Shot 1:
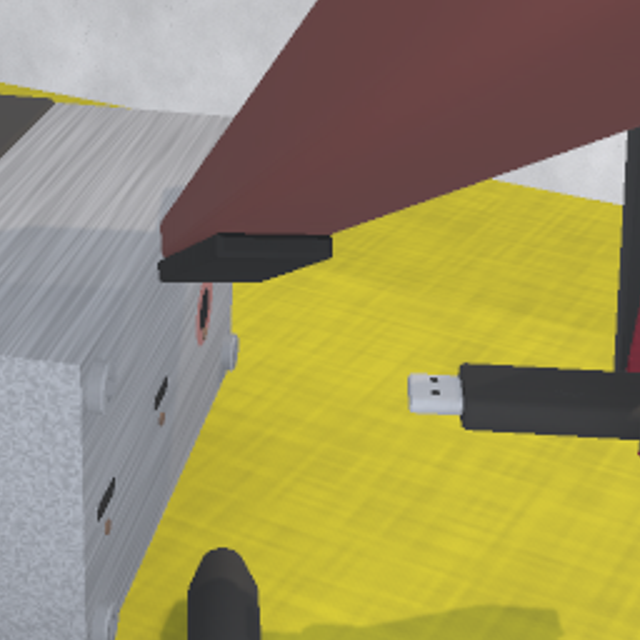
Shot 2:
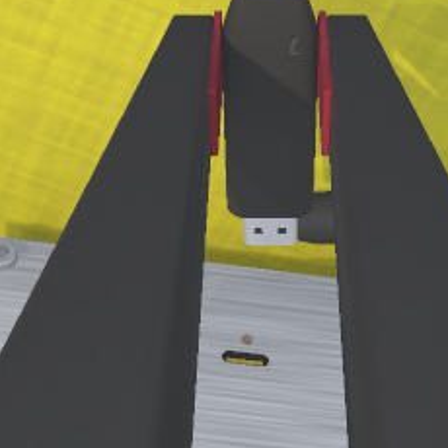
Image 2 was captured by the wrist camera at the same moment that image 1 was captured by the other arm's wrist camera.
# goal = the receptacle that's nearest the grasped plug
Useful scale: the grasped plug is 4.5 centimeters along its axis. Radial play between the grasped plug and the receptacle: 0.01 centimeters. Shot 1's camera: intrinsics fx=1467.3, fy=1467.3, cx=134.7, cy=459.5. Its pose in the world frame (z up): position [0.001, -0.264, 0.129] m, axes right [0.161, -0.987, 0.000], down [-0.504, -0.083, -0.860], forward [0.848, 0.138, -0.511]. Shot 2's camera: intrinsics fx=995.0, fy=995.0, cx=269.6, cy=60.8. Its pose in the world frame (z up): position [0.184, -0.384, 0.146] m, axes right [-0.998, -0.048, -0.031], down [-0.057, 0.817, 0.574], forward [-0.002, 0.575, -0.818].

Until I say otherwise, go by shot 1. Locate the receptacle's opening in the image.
(160, 393)
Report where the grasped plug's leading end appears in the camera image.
(409, 392)
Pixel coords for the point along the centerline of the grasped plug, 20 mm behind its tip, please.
(558, 401)
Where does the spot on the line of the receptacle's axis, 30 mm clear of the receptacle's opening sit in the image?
(371, 419)
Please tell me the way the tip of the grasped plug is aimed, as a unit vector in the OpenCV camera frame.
[-0.99, -0.06, 0.09]
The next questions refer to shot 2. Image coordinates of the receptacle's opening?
(245, 358)
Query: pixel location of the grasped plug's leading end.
(270, 240)
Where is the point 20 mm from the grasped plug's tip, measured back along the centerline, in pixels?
(270, 140)
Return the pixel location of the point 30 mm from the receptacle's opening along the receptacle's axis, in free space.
(268, 240)
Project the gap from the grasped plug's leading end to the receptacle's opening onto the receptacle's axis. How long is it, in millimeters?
34.7 mm
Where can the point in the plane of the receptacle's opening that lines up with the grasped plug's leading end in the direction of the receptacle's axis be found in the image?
(242, 380)
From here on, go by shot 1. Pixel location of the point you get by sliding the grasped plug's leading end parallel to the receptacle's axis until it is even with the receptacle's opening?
(161, 363)
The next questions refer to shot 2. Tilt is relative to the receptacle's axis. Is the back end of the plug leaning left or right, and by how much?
Left, 8°
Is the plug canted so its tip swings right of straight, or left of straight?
Right
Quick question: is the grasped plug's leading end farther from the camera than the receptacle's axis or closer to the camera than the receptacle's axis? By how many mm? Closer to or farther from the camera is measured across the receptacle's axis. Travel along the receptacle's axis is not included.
4.6 mm closer
